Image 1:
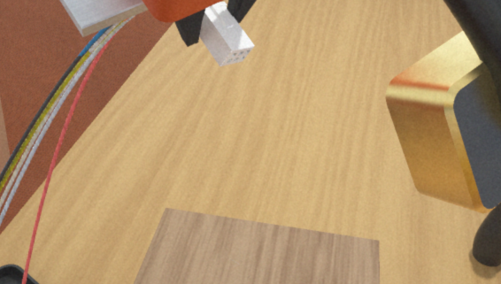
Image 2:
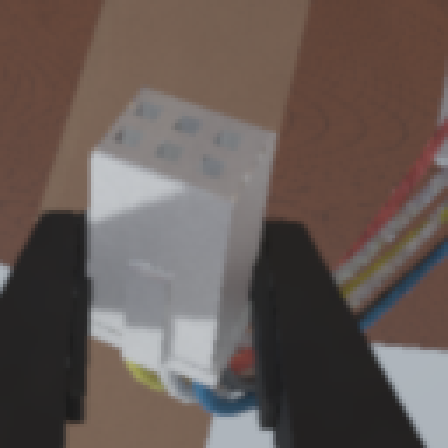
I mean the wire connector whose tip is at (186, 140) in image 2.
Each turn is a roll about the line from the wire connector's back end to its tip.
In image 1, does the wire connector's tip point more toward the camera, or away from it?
Toward

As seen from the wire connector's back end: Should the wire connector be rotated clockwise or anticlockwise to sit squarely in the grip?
Clockwise
